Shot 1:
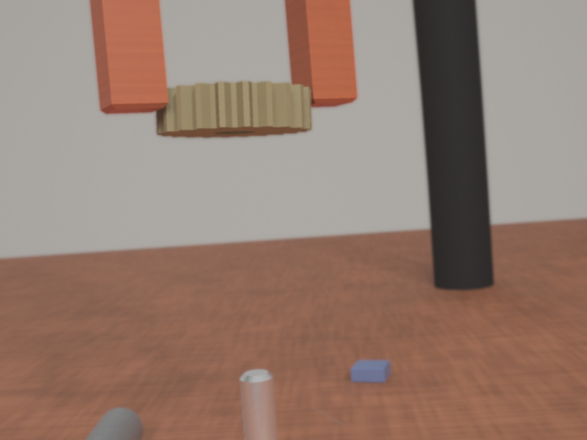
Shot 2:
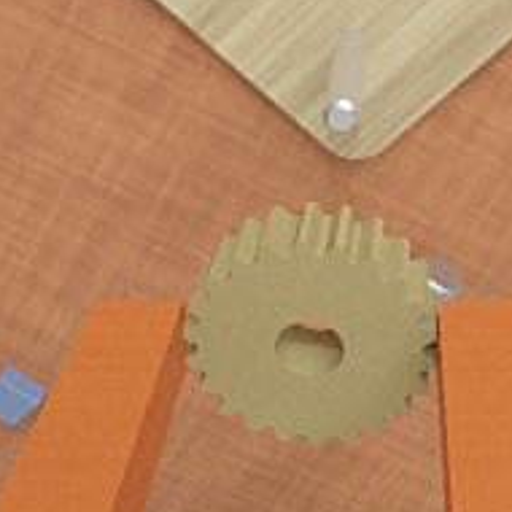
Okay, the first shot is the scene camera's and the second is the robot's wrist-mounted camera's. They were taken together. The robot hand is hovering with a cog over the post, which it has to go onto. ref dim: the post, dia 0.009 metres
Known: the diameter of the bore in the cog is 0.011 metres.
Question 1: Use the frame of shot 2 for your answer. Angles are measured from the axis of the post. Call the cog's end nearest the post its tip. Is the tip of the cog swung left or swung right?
It's swung right.
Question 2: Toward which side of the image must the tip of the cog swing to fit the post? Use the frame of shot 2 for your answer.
Left
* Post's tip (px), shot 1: [256, 372]
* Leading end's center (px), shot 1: [234, 132]
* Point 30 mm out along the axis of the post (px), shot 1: [247, 261]
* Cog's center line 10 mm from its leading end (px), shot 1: [233, 94]
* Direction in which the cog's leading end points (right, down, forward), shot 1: [0.04, 1.00, 0.05]
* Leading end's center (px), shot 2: [318, 303]
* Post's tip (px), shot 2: [341, 119]
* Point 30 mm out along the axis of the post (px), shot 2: [332, 187]
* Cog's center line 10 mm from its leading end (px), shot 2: [310, 346]
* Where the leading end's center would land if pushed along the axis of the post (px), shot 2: [341, 125]
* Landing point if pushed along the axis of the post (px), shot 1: [253, 371]
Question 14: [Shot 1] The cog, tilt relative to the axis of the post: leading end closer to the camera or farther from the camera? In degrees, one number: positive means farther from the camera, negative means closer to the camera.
-1
